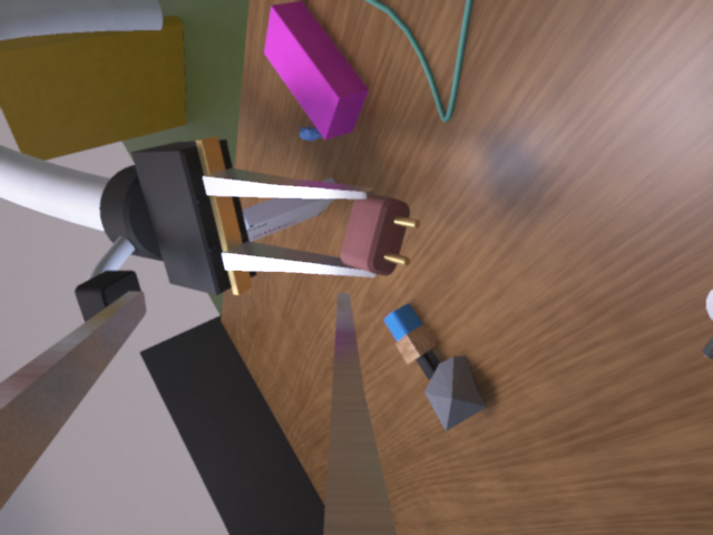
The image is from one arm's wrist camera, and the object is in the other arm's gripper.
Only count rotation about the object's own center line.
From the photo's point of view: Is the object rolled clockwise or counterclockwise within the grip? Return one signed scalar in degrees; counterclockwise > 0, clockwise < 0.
-29
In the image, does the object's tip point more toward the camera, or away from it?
toward
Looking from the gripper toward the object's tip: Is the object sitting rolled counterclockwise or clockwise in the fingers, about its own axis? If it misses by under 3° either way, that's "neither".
counterclockwise
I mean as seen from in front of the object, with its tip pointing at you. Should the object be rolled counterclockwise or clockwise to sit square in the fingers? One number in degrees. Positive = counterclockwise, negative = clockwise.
29
